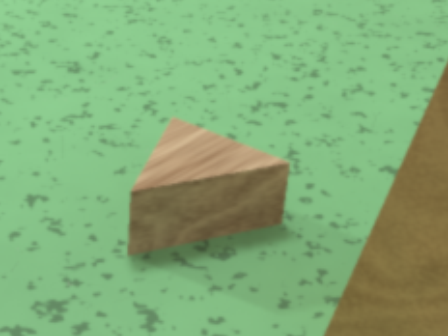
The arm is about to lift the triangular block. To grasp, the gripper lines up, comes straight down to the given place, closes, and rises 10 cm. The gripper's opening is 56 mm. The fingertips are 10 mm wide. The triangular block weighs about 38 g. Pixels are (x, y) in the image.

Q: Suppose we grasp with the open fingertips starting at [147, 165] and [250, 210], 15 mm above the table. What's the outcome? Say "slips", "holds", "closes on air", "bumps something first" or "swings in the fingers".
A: holds
